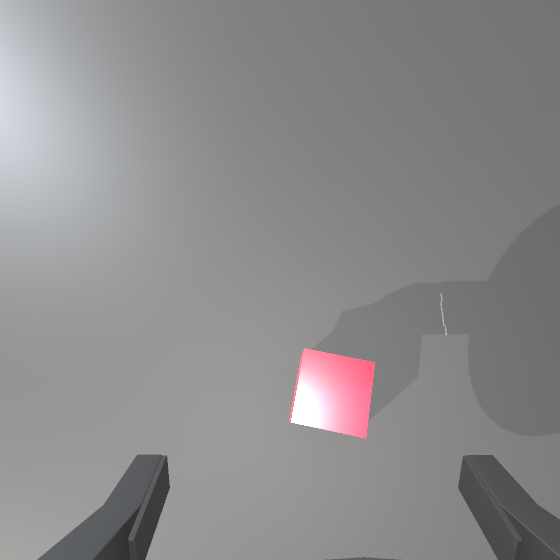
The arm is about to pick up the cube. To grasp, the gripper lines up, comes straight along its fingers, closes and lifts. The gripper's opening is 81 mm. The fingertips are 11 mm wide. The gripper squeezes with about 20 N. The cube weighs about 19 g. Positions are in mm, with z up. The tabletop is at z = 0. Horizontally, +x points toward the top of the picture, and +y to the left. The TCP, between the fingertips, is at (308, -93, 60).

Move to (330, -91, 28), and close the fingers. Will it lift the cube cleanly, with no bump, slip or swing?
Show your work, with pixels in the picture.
Open fingertips: (192, 394) and (409, 394)
Their height above the table: 28 mm
Way in: clear.
The fingers overlap it by 4 mm from their tips.
Width at the pads: 28 mm
Once gripped, the pads press on it about 15° from head-on.
Weight: about 19 g
Center of mass: (329, 393)
The pads can hold that.
Answer: Yes.

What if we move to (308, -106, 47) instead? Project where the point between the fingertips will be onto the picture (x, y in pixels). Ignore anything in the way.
(351, 466)

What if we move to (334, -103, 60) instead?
(345, 376)

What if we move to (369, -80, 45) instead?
(269, 282)

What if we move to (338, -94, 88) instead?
(325, 346)

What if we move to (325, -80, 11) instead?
(271, 410)
